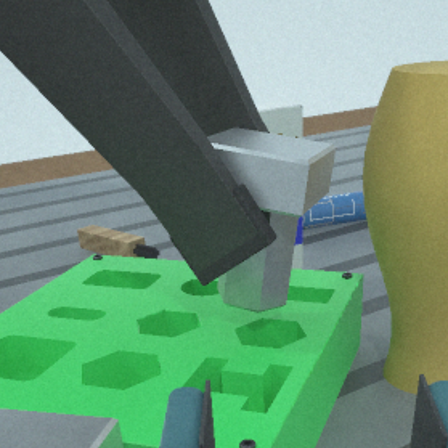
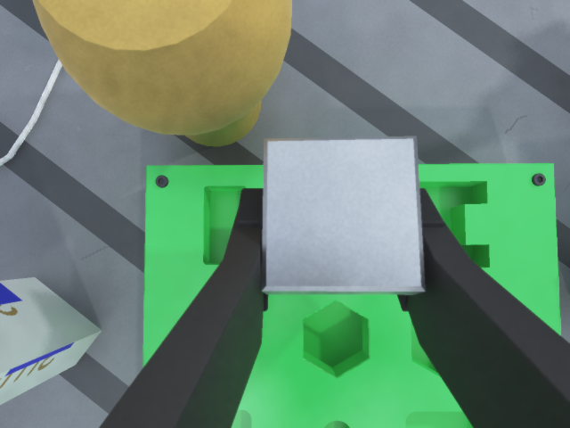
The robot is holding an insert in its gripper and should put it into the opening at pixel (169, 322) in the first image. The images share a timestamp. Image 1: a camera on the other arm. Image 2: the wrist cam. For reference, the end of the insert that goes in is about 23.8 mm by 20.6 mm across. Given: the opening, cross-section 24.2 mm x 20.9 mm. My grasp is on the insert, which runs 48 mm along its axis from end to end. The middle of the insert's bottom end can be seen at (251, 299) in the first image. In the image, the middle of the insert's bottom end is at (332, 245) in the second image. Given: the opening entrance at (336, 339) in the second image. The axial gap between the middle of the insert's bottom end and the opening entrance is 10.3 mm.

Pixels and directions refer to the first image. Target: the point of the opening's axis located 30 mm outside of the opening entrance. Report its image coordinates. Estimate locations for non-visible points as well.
(158, 235)

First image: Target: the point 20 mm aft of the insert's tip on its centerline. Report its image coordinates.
(257, 238)

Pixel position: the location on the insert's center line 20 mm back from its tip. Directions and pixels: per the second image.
(335, 233)

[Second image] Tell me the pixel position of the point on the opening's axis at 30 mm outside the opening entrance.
(347, 359)

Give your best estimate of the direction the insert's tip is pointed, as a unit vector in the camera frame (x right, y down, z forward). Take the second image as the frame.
[0.06, 0.21, 0.98]

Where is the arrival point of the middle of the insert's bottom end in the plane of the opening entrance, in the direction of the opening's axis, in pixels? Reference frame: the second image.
(329, 245)

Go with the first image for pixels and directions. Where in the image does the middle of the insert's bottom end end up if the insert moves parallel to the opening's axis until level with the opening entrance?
(252, 328)

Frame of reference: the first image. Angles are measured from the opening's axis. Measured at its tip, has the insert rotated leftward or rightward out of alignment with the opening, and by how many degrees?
Leftward, 8.4°

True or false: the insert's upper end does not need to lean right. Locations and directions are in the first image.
true

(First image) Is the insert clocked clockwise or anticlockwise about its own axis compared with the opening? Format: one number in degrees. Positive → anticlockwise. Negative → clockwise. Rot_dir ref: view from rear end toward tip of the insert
-0.2

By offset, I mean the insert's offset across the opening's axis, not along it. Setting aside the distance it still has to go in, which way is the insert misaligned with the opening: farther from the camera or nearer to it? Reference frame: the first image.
Nearer

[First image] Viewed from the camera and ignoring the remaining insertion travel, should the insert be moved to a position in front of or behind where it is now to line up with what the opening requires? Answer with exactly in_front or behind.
behind
